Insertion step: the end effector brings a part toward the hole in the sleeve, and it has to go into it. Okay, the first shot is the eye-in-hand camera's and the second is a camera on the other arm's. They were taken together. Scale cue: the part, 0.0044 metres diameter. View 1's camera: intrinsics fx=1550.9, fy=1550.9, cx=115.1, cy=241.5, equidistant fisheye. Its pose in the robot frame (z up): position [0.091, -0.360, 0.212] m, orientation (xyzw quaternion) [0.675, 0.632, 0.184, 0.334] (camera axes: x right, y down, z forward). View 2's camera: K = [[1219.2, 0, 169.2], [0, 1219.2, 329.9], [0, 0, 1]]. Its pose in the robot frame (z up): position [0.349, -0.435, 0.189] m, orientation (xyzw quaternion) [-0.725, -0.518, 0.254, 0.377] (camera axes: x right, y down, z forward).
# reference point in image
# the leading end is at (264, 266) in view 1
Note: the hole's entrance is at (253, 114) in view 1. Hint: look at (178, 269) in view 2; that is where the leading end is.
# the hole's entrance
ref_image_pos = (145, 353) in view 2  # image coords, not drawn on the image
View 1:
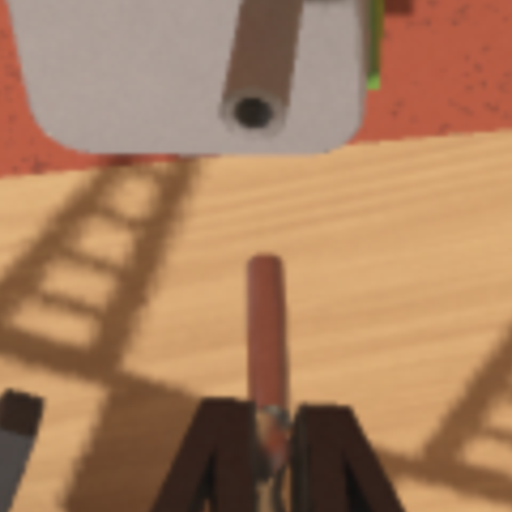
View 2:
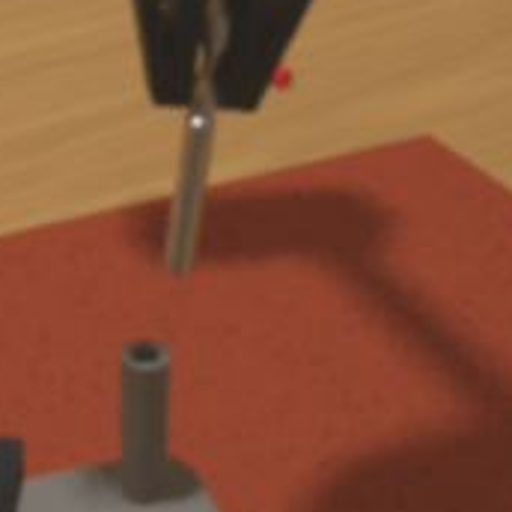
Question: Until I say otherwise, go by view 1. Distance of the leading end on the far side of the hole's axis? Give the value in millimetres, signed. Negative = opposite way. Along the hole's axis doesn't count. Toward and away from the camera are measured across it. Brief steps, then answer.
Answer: View 1: leading end at (264, 266), hole at (253, 114)
View 2: leading end at (178, 269), hole at (145, 353)
Let g be the gap along the axis, d the offset away from view 1's camera, and s the offset to the right in view 1
s ≈ 4.0 mm
In view 1 it looks 16.0 mm out along the axis: 0.63 g + 0.78 d - 0.01 s = 16.0
In view 2 it looks 12.5 mm out along the axis: 0.8 g - 0.6 d + 0.08 s = 12.5
Solving: g = 19.1 mm, d = 5.1 mm
Answer: 5.1

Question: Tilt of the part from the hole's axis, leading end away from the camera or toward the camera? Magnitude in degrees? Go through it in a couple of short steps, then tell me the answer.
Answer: If it were straight, the part would be seen about 45° from end-on
It's seen about 40° from end-on
Its back end leans 45 - 40 = 5° toward the camera, so its leading end points away from the camera
Answer: 5° away

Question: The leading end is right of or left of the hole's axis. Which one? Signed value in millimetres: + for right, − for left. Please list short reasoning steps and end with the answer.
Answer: Leading end at (264, 266), hole at (253, 114)
Gap along the axis ≈ 19.1 mm
Pushed straight in, it lands at (281, 154)
Its miss has a component of 33.9 px right
Scale that way ≈ 8.52 px/mm
Offset = 33.9 / 8.52 = 4.0 mm
Answer: 4.0

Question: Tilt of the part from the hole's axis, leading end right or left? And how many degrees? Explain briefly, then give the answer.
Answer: Leading end at (264, 266)
30 mm back along its center line: (271, 470)
If it were straight, that would be at (231, 482)
The difference has a component of 37.2 px right
At about 10.43 px/mm, that's 37.2 / 10.43 = 3.6 mm
Its back end leans asin(3.6 / 30) = 7° that way, so its leading end points left
Answer: 7° left
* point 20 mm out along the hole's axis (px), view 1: (233, 231)
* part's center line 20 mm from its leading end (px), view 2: (197, 142)
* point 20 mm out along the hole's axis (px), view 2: (146, 247)
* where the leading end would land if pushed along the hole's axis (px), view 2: (175, 372)

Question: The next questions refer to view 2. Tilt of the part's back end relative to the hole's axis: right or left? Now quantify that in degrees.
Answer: 6° right

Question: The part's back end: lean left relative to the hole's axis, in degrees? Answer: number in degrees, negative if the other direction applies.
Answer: -6
